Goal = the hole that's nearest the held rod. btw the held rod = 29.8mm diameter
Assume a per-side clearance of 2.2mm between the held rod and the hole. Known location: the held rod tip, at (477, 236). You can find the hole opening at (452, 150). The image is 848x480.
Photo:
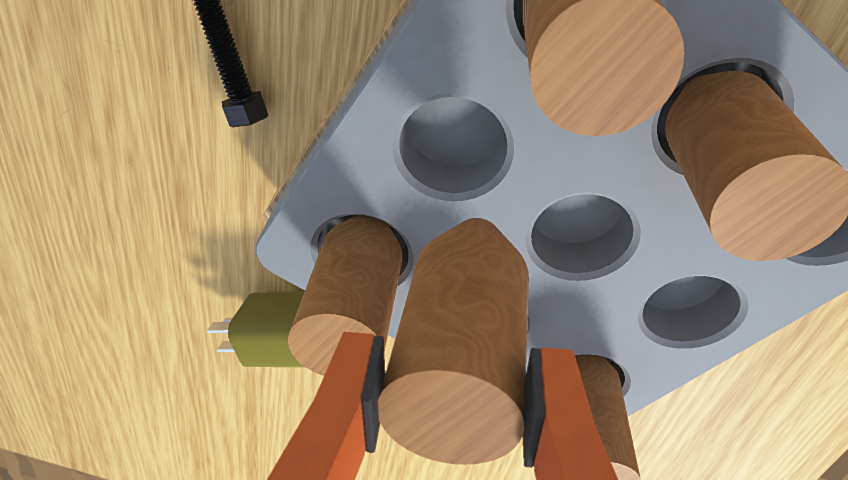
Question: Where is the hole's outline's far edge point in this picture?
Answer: (450, 196)
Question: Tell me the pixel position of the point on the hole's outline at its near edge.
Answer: (455, 100)
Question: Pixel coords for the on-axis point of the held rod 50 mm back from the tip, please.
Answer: (457, 368)
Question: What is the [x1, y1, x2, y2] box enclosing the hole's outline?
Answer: [398, 100, 507, 196]
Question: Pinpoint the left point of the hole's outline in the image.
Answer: (398, 147)
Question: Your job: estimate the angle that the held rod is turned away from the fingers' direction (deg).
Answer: 4 deg
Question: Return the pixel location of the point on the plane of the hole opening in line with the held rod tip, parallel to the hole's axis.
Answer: (479, 184)
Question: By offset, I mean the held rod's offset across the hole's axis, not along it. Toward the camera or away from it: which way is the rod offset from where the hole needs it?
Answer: Away
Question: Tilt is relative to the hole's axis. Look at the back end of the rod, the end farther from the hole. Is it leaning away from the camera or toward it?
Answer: Toward it
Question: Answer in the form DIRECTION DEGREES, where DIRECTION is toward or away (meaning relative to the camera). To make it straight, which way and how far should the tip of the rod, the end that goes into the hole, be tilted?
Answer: toward 2
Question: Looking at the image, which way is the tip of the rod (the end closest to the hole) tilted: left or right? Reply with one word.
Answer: right
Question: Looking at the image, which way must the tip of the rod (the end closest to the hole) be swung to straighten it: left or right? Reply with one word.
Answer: left
